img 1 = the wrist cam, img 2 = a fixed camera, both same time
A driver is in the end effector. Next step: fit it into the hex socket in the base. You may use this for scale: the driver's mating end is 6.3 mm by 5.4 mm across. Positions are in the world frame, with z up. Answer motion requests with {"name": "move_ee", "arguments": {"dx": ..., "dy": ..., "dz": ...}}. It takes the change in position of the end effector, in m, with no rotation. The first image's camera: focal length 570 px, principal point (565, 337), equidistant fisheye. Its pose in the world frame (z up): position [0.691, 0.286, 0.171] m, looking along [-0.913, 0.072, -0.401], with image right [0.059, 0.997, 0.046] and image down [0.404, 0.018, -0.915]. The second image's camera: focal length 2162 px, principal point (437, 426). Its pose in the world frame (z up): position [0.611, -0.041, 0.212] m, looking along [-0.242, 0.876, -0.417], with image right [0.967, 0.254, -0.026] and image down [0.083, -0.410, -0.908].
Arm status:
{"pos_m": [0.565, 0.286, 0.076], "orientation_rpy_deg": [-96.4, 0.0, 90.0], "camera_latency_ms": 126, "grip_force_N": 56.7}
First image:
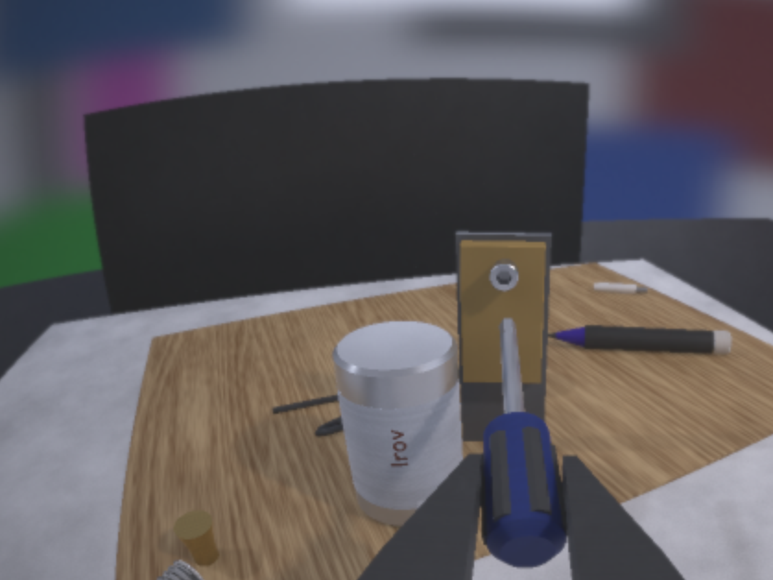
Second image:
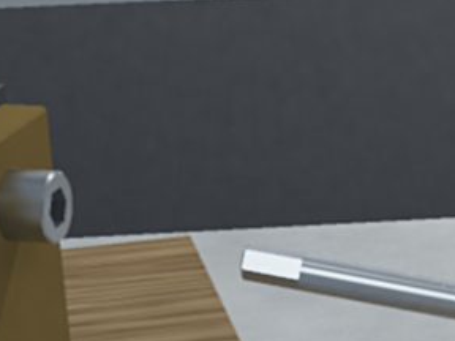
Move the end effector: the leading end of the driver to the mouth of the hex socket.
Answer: {"name": "move_ee", "arguments": {"dx": -0.032, "dy": -0.003, "dz": 0.008}}
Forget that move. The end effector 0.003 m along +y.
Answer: {"name": "move_ee", "arguments": {"dx": 0.000, "dy": 0.003, "dz": 0.000}}
